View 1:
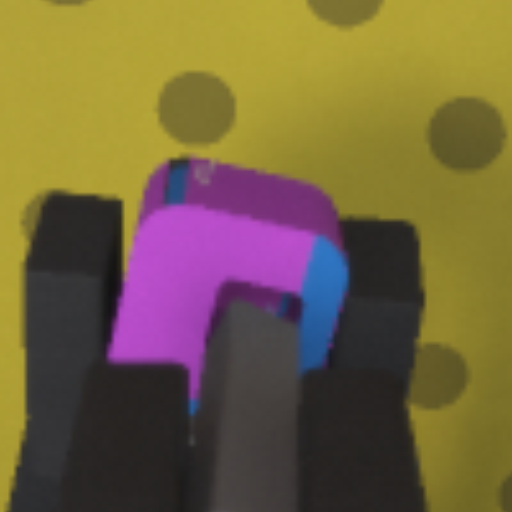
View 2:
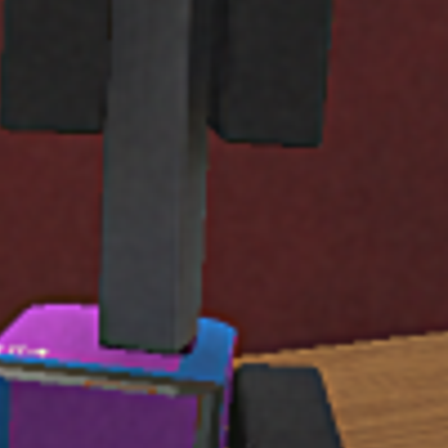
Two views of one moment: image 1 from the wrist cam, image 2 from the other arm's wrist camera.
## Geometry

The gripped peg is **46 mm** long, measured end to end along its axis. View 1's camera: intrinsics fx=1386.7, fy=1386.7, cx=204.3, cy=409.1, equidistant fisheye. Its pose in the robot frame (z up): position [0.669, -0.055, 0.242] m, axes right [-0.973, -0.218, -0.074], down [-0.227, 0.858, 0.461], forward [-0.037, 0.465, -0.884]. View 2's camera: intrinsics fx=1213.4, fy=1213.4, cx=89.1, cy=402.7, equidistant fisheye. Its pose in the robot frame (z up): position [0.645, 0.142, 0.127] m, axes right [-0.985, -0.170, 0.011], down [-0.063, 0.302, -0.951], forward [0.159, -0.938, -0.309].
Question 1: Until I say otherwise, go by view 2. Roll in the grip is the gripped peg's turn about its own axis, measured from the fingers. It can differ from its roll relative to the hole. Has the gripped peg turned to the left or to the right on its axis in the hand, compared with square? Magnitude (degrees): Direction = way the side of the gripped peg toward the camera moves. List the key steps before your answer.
Across its tip, its midline runs from (114, 336) to (183, 346)
Square in the fingers, that would run from (112, 340) to (185, 342)
So it's rolled about 24° to the left
So: 24 deg left
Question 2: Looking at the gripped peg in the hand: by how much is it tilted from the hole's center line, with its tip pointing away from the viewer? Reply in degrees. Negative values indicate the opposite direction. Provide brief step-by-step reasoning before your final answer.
If it were straight, the gripped peg would be seen about 75° from end-on
It's seen about 73° from end-on
Its back end leans 75 - 73 = 2° toward the viewer, so its tip points away from the viewer
So: +2
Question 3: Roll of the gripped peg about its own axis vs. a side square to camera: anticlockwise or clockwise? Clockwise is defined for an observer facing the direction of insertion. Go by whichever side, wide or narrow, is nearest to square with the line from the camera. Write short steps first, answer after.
Across its tip, its midline runs from (114, 336) to (183, 346)
Square to the camera, that would run from (112, 339) to (185, 342)
So it's rolled about 20° clockwise
So: Clockwise
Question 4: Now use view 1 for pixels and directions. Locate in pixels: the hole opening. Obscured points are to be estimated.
(253, 325)
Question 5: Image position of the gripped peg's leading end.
(251, 341)
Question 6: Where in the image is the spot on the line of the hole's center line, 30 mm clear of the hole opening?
(254, 451)
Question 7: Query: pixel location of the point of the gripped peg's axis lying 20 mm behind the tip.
(245, 425)
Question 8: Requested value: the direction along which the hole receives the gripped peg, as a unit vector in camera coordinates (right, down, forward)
[0.03, -0.47, 0.88]
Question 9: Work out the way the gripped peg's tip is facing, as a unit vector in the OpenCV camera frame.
[0.06, -0.49, 0.87]
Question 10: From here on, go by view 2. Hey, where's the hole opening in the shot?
(148, 340)
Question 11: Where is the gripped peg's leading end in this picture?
(148, 341)
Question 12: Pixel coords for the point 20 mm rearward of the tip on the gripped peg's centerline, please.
(156, 161)
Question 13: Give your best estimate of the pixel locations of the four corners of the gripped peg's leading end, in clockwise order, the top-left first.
(100, 345), (128, 327), (195, 337), (171, 356)
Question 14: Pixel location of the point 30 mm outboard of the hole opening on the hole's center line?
(167, 70)
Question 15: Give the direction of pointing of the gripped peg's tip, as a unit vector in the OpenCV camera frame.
[-0.02, 0.94, 0.34]
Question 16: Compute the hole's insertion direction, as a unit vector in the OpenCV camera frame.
[-0.06, 0.95, 0.31]
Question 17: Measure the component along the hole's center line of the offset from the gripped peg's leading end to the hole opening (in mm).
0.4
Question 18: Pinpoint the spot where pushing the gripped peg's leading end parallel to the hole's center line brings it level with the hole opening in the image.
(148, 344)
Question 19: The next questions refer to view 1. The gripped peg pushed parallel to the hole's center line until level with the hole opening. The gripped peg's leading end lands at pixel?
(251, 340)
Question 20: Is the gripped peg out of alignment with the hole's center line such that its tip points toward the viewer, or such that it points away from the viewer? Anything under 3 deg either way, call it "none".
none
